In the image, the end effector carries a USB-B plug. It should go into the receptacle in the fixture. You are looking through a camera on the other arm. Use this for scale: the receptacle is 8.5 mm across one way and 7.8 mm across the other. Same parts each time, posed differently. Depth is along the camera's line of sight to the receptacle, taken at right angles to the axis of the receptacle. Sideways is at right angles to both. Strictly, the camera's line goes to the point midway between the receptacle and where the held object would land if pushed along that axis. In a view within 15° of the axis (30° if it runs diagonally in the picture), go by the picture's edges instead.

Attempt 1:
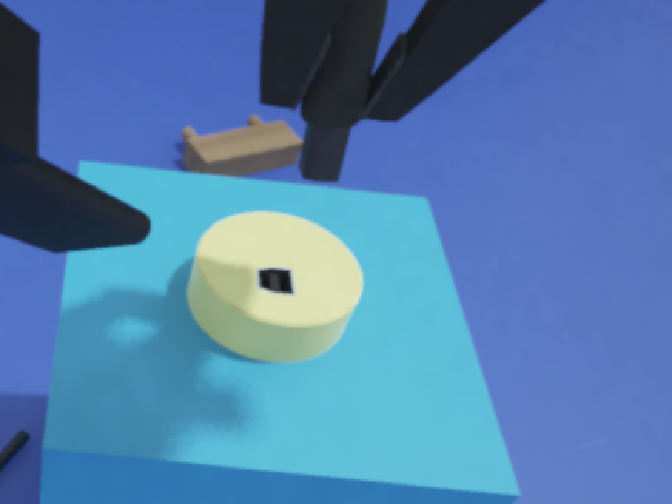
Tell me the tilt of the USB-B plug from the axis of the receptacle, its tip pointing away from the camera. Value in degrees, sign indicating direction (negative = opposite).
-6.5

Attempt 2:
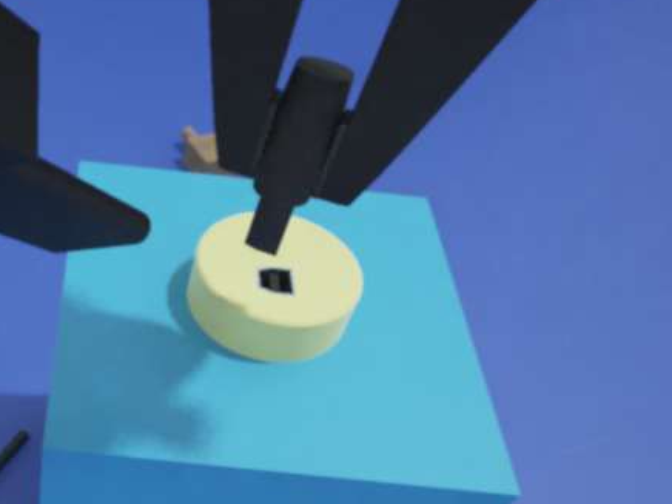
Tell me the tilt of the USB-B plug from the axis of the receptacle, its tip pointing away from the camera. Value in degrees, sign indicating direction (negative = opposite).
-8.9

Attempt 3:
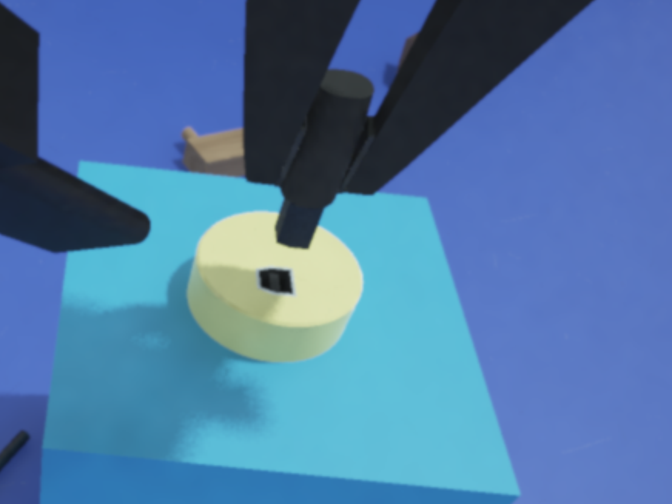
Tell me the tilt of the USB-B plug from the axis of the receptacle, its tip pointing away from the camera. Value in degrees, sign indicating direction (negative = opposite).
0.0

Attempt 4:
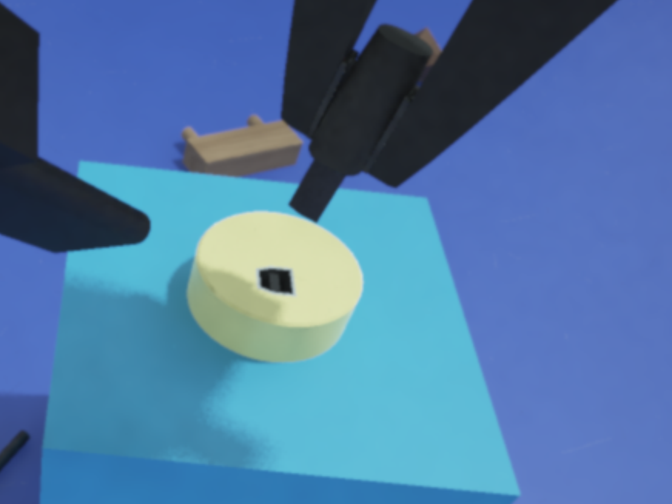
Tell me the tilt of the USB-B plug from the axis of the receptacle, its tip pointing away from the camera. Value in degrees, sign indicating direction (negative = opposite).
-7.6
